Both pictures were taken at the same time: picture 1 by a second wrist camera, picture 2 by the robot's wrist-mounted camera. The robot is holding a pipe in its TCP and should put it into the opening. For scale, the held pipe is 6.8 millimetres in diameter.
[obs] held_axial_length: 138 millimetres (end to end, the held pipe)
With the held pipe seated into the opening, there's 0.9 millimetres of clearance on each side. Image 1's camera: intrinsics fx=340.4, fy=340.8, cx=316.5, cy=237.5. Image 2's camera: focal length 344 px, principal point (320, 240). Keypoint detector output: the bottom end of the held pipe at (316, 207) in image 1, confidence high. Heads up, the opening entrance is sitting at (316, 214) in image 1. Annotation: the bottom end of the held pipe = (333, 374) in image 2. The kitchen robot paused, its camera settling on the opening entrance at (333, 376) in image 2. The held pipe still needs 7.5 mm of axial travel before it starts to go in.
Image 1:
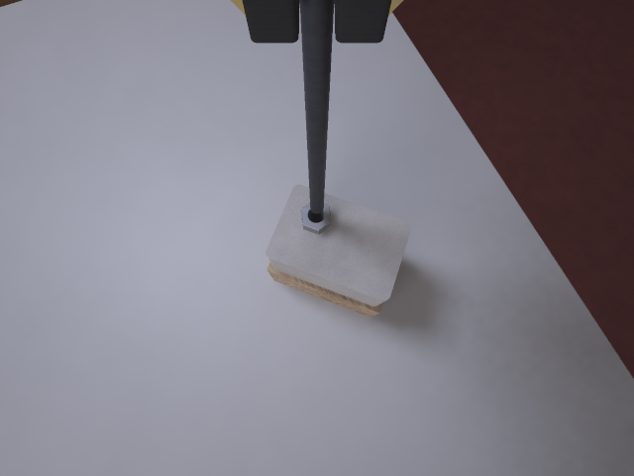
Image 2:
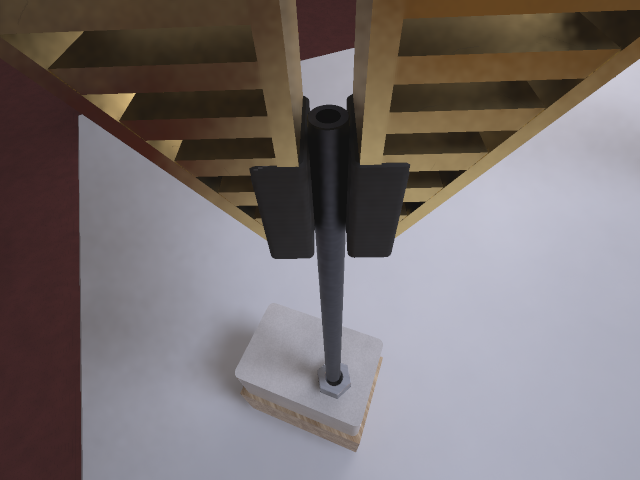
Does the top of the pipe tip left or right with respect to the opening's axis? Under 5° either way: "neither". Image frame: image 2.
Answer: neither
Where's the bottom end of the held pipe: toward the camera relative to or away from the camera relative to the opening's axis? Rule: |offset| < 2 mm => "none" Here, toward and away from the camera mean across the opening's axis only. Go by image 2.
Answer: none
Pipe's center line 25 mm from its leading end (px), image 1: (316, 186)
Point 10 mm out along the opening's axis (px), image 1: (316, 207)
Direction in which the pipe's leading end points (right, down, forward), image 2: [0.04, 0.60, 0.80]
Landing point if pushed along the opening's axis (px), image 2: (333, 378)
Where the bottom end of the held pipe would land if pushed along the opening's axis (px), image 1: (316, 212)
